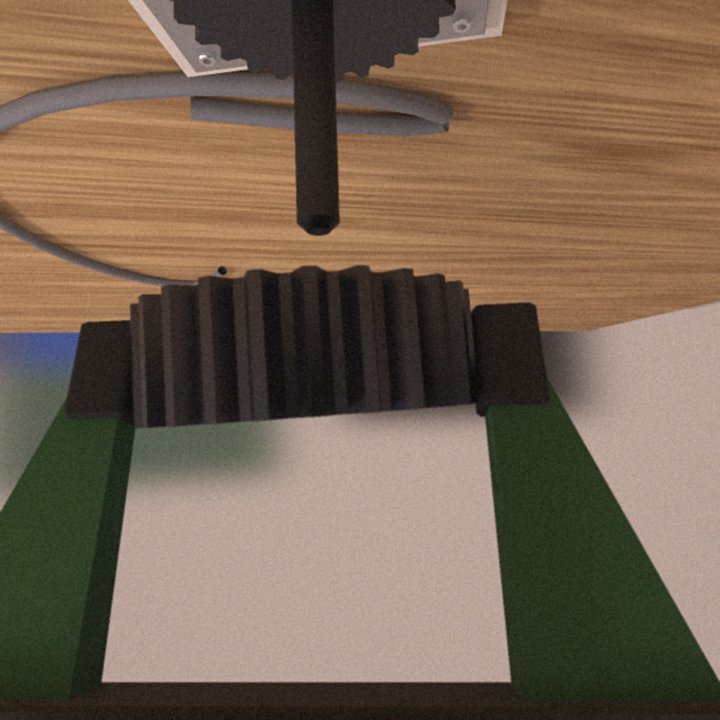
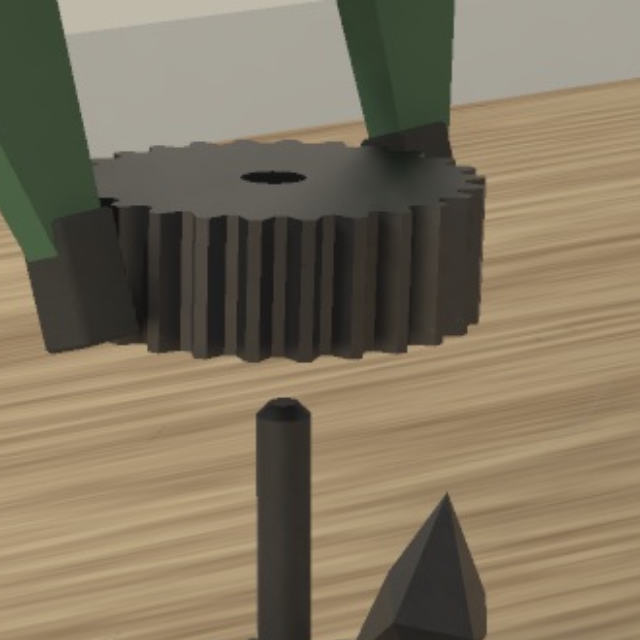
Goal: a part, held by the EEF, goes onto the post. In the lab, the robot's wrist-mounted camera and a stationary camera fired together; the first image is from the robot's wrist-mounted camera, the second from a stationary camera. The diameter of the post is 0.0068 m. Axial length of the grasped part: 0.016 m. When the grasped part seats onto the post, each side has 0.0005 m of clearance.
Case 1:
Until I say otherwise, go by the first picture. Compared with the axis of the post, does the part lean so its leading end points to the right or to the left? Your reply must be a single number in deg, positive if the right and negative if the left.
-2.2

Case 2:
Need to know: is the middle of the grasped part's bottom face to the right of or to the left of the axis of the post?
Left

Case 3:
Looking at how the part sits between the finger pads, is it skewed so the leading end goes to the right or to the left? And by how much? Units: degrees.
Left, 2.2 degrees

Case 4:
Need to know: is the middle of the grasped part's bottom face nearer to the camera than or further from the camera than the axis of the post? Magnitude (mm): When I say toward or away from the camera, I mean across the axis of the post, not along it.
Further, 1 mm
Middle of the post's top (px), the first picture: [318, 232]
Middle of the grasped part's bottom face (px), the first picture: [305, 308]
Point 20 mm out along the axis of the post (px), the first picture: [322, 359]
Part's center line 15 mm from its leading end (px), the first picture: [311, 405]
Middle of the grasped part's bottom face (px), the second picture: [270, 311]
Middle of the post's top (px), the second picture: [283, 401]
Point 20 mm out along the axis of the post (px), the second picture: [282, 242]
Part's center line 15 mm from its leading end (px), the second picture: [273, 188]
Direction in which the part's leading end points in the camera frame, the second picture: [0.02, 0.95, 0.32]
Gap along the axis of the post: 12 mm
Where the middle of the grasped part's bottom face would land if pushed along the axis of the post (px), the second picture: [270, 406]
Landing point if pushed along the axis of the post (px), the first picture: [303, 233]

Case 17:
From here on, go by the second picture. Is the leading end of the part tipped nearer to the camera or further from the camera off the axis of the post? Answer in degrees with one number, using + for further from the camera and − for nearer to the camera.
-1.5
